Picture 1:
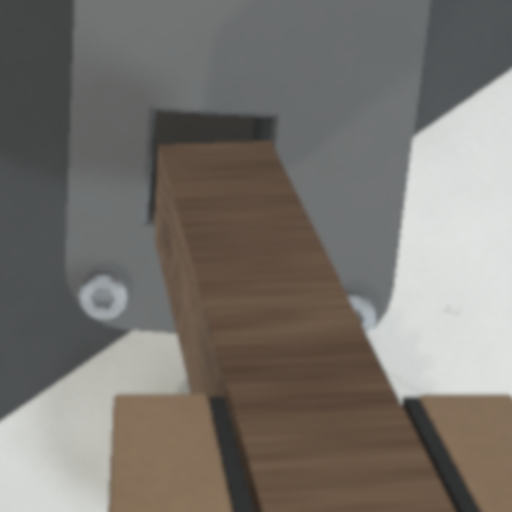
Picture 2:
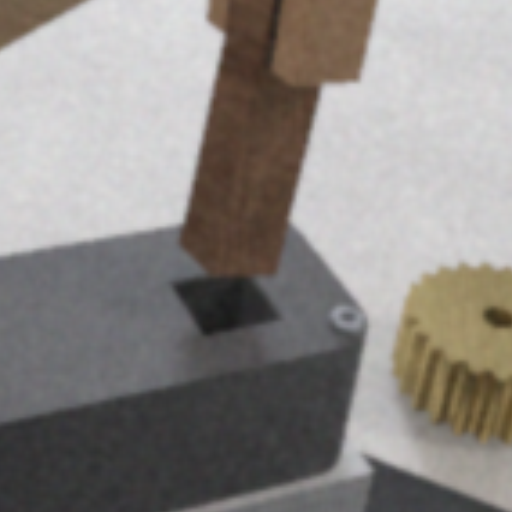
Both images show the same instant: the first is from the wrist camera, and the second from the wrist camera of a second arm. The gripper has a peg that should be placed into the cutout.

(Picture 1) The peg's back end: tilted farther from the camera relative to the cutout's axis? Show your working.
Leading end at [211, 191]
30 mm back along its center line: [272, 364]
If it were straight, that would be at [220, 304]
The difference has a component of 67.9 px farther from the camera
At about 9.68 px/mm, that's 67.9 / 9.68 = 7.0 mm
Its back end leans asin(7.0 / 30) = 13° that way, so its leading end points closer to the camera
Final answer: yes

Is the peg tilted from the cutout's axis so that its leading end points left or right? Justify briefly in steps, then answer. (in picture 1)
Leading end at [211, 191]
30 mm back along its center line: [272, 364]
If it were straight, that would be at [220, 304]
The difference has a component of 48.1 px right
At about 10.79 px/mm, that's 48.1 / 10.79 = 4.5 mm
Its back end leans asin(4.5 / 30) = 9° that way, so its leading end points left
Final answer: left
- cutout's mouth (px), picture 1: [208, 171]
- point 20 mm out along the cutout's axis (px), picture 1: [213, 229]
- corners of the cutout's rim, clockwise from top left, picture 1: [153, 111], [273, 118], [263, 230], [146, 221]
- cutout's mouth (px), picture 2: [225, 300]
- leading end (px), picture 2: [226, 259]
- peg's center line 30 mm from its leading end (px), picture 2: [262, 105]
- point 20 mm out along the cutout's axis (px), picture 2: [235, 213]
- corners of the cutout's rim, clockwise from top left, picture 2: [172, 282], [245, 268], [280, 318], [203, 333]
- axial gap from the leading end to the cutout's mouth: 9.7 mm
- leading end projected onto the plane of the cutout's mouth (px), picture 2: [221, 300]
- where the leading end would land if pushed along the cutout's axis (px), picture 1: [209, 165]

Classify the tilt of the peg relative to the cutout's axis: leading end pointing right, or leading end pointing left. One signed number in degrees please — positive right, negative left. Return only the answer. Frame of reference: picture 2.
-6
